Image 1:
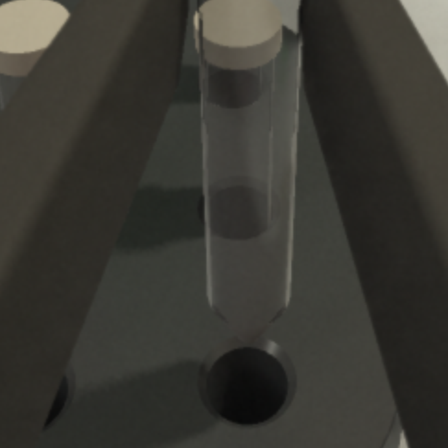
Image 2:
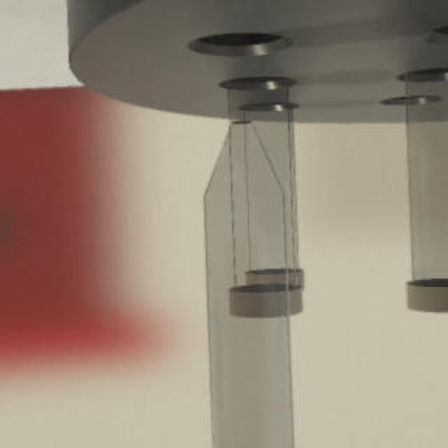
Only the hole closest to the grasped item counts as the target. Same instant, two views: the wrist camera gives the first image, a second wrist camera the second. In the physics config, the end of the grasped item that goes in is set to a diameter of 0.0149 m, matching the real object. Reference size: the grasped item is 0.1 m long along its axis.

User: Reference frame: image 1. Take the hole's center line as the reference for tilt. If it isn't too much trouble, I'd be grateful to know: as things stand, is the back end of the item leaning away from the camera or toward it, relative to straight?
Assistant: Toward
